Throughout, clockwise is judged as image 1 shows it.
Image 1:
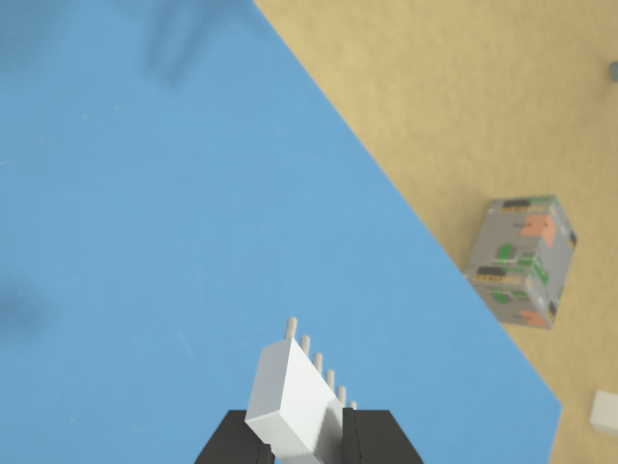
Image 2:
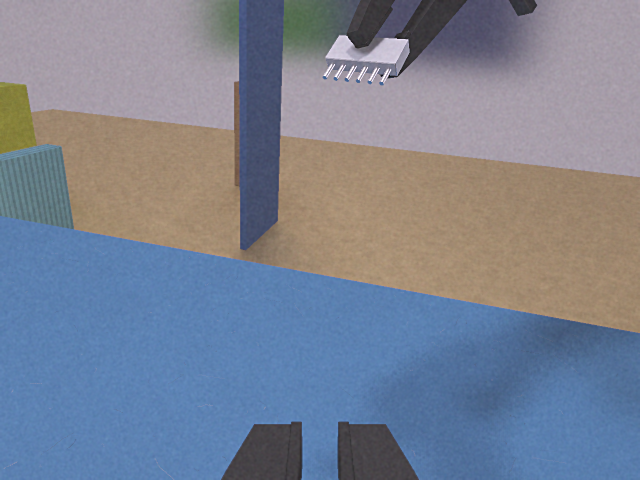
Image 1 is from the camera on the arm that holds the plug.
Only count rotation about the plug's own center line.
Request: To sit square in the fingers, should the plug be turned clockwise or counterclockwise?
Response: Clockwise
